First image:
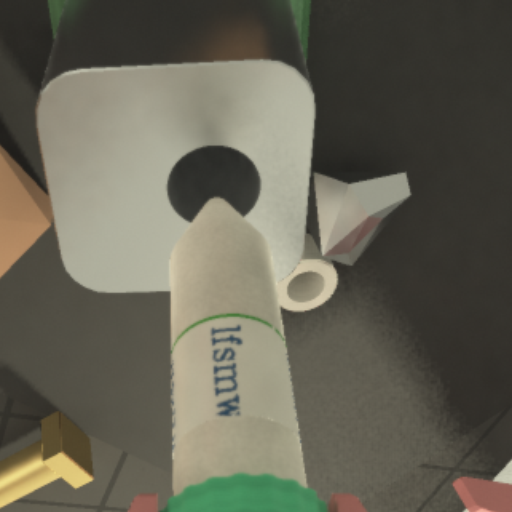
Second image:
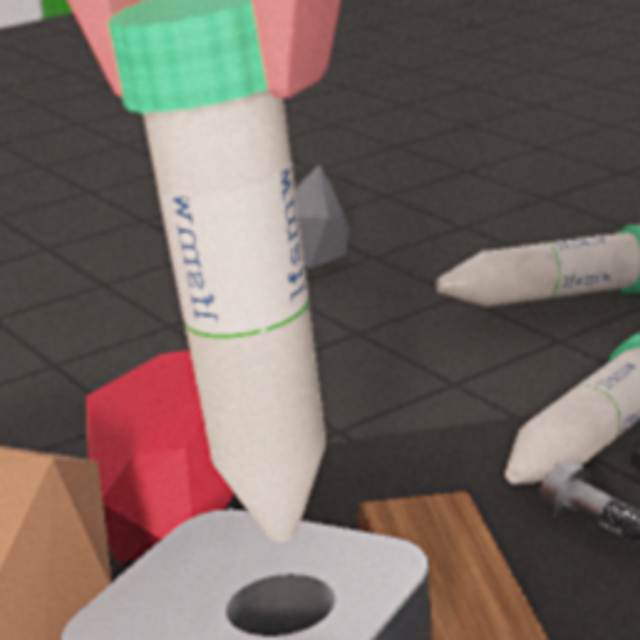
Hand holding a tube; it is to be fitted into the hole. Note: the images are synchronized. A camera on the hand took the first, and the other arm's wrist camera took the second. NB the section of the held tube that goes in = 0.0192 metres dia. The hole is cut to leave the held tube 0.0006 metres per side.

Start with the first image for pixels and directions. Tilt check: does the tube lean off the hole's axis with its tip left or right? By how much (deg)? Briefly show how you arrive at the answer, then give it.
Tip at (216, 207)
50 mm back along its center line: (231, 393)
If it were straight, that would be at (225, 384)
The difference has a component of 5.9 px right
At about 6.28 px/mm, that's 5.9 / 6.28 = 0.9 mm
Its back end leans asin(0.9 / 50) = 1° that way, so its tip points left
Answer: 1° left

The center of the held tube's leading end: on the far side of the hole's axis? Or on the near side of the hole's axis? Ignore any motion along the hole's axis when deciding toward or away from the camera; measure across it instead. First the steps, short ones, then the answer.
The first image: tip at (216, 207), hole at (213, 188)
The second image: tip at (282, 533), hole at (280, 604)
Let g be the gap along the axis, d the offset away from the first image's camera, and s the offset to the right in the first image
s ≈ 0.4 mm
In the first image it looks 3.9 mm out along the axis: 0.53 g + 0.85 d = 3.9
In the second image it looks 12.3 mm out along the axis: 0.83 g - 0.46 d - 0.32 s = 12.3
Solving: g = 13.0 mm, d = -3.5 mm
Answer: Near side

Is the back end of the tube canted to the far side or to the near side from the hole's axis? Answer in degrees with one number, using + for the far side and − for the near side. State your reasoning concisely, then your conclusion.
If it were straight, the tube would be seen about 33° from end-on
It's seen about 36° from end-on
Its back end leans 36 - 33 = 3° to the far side, so its tip points to the near side
Answer: 3
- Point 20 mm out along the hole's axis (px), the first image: (216, 242)
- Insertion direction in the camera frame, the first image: [0.02, -0.72, 0.70]
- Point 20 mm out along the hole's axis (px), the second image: (265, 509)
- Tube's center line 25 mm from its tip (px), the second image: (261, 407)
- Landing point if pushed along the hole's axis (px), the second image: (291, 594)
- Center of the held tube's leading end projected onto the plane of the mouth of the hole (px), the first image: (214, 173)

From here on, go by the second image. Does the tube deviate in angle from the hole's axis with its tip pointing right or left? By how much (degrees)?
0°

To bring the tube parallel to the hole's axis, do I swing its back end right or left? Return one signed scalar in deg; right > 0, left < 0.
0

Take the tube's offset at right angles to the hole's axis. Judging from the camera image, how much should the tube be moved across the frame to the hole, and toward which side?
2.3 mm toward the left

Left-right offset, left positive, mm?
-2.3 mm
